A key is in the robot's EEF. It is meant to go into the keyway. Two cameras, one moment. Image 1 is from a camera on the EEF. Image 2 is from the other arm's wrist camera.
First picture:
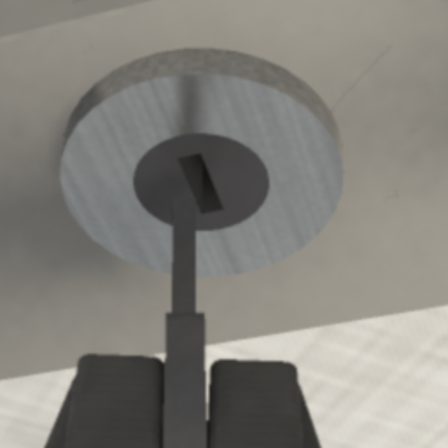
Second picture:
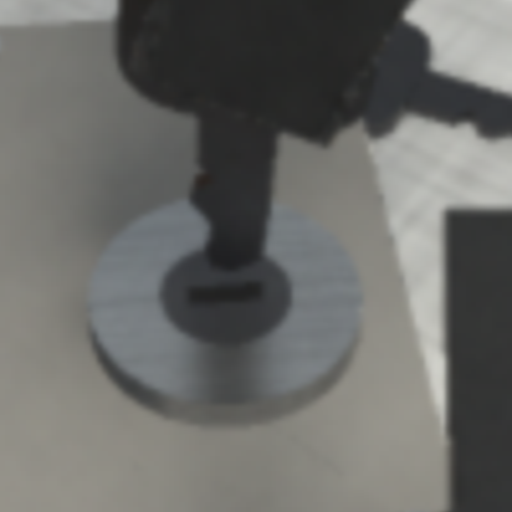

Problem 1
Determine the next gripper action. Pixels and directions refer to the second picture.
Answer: Tilt the key's tail end 3 degrees left and 2 degrees away from the camera, pivoting on its tip. Roll it 19 degrees counterclockwise, as seen from its tail end. Shift the key 1.8 mm towards the camera. Then slide it straight in.
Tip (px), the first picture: (183, 208)
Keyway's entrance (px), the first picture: (201, 184)
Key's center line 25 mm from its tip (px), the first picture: (182, 396)
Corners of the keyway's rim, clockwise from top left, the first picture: (177, 157), (201, 152), (224, 209), (201, 213)
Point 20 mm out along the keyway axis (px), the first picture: (196, 333)
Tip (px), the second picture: (224, 262)
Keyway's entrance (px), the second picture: (226, 293)
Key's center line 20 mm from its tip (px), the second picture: (238, 130)
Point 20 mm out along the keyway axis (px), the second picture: (229, 159)
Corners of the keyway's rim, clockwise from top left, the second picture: (185, 288), (264, 281), (267, 299), (187, 306)
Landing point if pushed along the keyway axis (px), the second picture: (224, 281)
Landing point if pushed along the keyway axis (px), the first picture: (184, 187)
